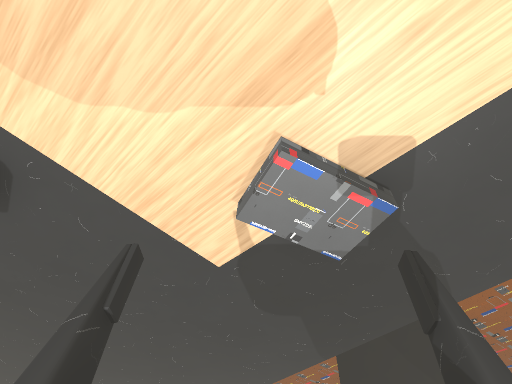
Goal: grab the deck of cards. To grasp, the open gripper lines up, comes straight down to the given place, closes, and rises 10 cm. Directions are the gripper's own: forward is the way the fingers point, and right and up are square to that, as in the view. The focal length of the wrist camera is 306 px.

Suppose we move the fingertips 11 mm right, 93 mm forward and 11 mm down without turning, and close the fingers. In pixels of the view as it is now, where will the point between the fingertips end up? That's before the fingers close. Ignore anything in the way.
(288, 150)

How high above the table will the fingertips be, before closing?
12 mm

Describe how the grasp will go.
It slips out as the fingers close.

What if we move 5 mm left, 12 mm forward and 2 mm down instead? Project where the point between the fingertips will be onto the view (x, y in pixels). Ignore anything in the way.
(257, 233)

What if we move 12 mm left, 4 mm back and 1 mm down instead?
(234, 263)

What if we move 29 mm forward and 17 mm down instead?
(269, 228)

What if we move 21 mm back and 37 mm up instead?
(269, 222)

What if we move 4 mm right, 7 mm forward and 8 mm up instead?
(279, 225)

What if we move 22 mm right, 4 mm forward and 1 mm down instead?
(327, 249)

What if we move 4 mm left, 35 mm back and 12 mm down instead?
(252, 368)
